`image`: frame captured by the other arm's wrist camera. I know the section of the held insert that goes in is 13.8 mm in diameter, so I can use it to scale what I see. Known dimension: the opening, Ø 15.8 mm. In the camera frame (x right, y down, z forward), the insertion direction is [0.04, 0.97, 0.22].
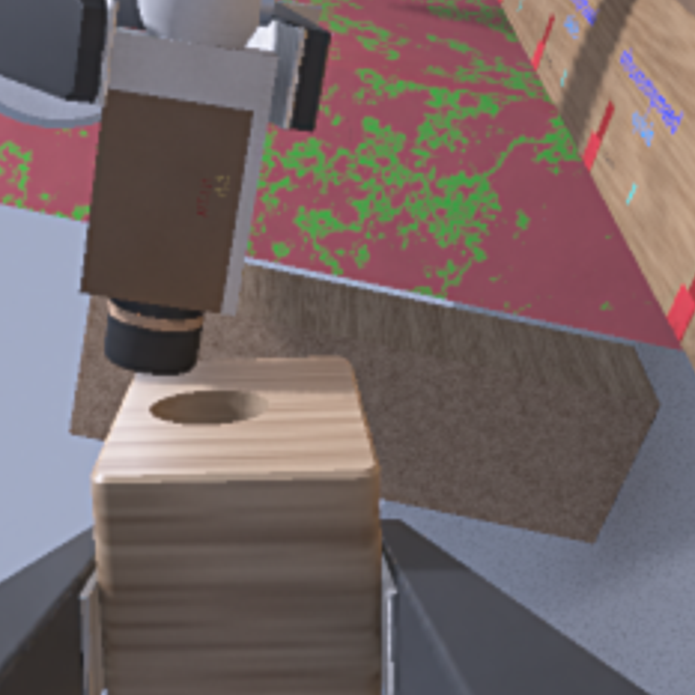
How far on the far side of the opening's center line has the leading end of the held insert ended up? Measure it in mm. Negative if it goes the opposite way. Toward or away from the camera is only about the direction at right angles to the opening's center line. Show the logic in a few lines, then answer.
Tip at (149, 359), opening at (209, 406)
Gap along the axis ≈ 1.7 mm
Pushed straight in, it lands at (150, 370)
Its miss has a component of 38.7 px to the far side
Scale that way ≈ 1.95 px/mm
Offset = 38.7 / 1.95 = 19.8 mm
Final answer: 19.8

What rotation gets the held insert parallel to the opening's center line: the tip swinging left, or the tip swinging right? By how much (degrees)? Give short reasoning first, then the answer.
Tip at (149, 359)
50 mm back along its center line: (200, 9)
If it were straight, that would be at (130, 6)
The difference has a component of 69.8 px right
At about 7.39 px/mm, that's 69.8 / 7.39 = 9.4 mm
Its tail end leans asin(9.4 / 50) = 11° that way, so its tip points left
Final answer: Right, 11°

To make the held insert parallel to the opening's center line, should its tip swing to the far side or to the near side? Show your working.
If it were straight, the held insert would be seen about 76° from end-on
It's seen about 71° from end-on
Its tail end leans 76 - 71 = 5° to the near side, so its tip points to the far side
Final answer: Near side

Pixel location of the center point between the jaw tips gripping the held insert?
(203, 67)

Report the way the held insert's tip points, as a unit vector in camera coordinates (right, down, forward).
[-0.15, 0.95, 0.29]

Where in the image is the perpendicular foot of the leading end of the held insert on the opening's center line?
(209, 394)
